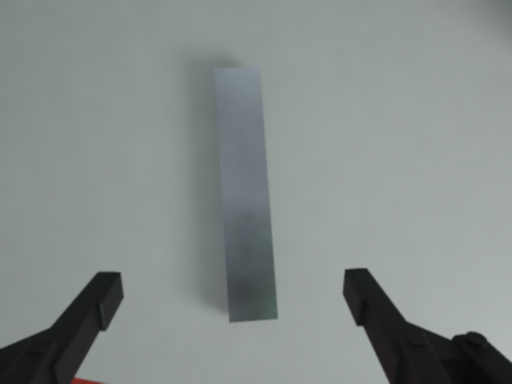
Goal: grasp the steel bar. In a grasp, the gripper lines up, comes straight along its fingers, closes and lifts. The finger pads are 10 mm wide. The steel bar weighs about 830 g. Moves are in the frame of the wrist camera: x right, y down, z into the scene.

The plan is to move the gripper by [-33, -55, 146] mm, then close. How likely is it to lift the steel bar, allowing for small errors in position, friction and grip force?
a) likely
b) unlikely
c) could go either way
b

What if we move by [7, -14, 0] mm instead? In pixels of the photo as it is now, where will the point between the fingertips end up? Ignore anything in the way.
[253, 243]

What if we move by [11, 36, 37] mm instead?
[264, 342]

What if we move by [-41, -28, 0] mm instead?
[114, 201]

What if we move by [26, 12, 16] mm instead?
[303, 302]
